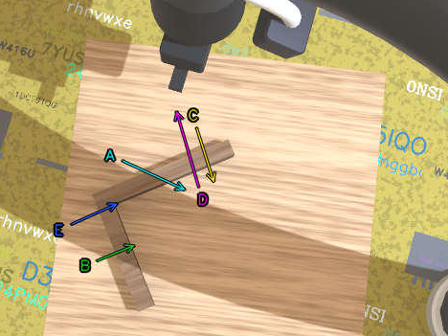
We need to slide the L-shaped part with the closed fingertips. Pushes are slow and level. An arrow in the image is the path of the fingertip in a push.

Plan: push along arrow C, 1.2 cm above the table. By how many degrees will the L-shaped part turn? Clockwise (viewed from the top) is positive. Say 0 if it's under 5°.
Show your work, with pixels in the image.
The push goes from (196, 128) to (213, 181).
In the image, it goes mostly down.
The center of mass is at (148, 209).
The push's line passes right of the center of mass.
Pushing down, right of the center of mass, turns it clockwise.
Answer: 21
